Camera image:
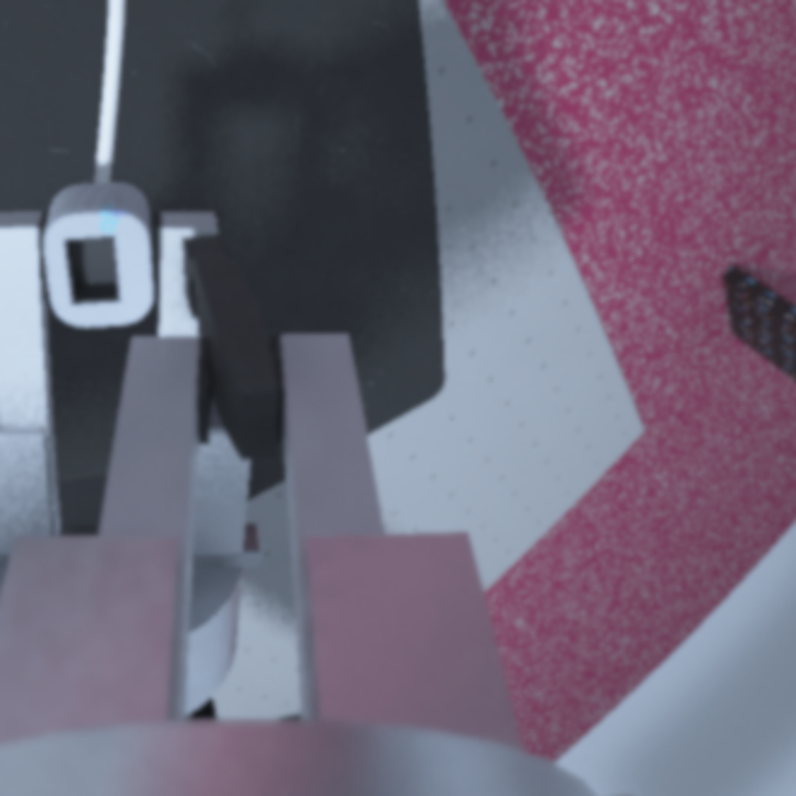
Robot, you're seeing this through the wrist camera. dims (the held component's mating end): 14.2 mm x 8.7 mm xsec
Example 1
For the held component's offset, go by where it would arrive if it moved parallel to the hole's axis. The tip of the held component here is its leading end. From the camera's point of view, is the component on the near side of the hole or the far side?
The near side.
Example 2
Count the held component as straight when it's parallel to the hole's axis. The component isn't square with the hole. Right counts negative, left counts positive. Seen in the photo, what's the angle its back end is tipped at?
-6°
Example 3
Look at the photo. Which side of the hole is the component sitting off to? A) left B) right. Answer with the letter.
B
